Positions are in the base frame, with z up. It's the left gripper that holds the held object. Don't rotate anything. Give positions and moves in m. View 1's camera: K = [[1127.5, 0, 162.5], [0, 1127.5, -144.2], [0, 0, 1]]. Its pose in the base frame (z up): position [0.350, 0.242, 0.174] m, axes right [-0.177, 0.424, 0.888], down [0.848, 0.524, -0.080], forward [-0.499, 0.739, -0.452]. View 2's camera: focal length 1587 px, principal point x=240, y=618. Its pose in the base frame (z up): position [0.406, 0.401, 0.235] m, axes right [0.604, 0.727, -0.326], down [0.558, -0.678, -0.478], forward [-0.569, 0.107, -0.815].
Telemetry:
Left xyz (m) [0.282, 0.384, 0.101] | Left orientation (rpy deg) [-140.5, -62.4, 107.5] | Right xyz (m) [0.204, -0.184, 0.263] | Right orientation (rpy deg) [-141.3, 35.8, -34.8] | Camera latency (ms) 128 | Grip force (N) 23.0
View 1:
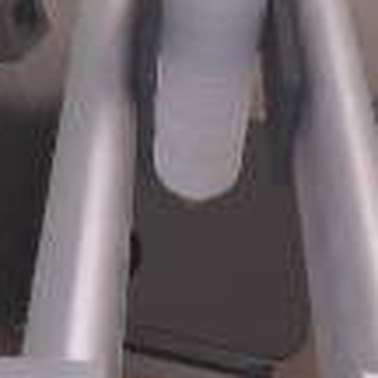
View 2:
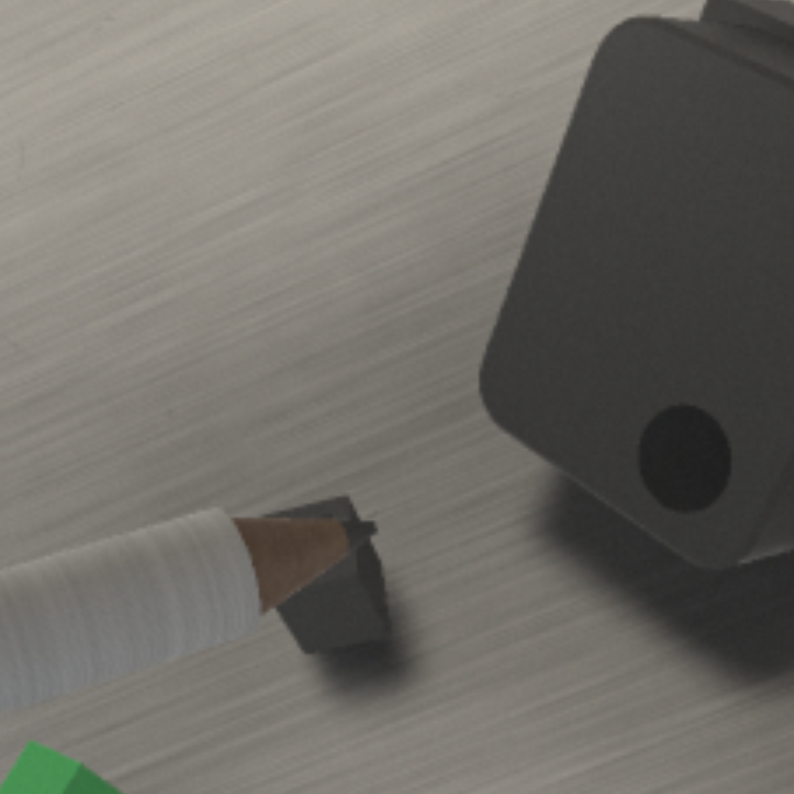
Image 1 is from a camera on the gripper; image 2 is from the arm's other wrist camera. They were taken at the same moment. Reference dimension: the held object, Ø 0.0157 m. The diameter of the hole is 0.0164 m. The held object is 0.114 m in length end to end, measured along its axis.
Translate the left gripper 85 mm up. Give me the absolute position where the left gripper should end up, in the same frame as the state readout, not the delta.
[0.282, 0.384, 0.186]
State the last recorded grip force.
23.0 N
